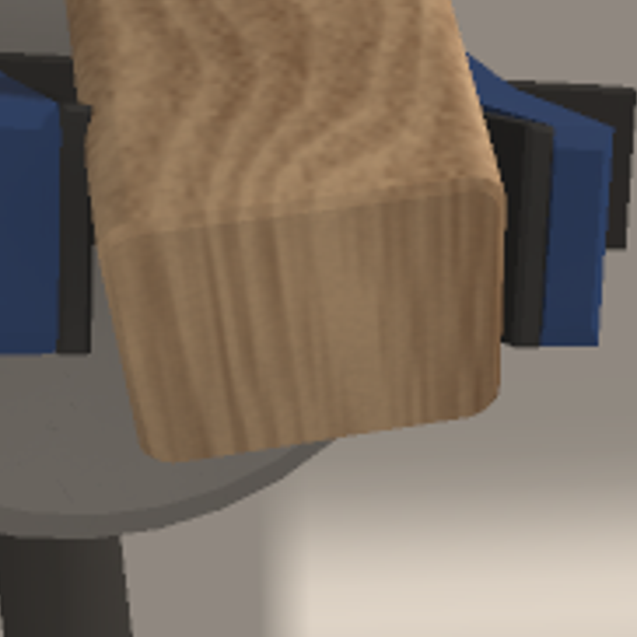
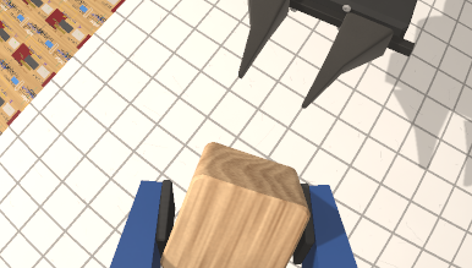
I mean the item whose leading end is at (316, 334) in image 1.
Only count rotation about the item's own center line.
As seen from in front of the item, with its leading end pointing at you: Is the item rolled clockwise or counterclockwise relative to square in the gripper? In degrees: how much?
17° counterclockwise
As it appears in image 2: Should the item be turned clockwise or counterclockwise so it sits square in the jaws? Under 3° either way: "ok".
Counterclockwise
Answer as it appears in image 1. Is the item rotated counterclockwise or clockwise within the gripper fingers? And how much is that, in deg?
17° counterclockwise
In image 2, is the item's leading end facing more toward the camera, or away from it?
Away
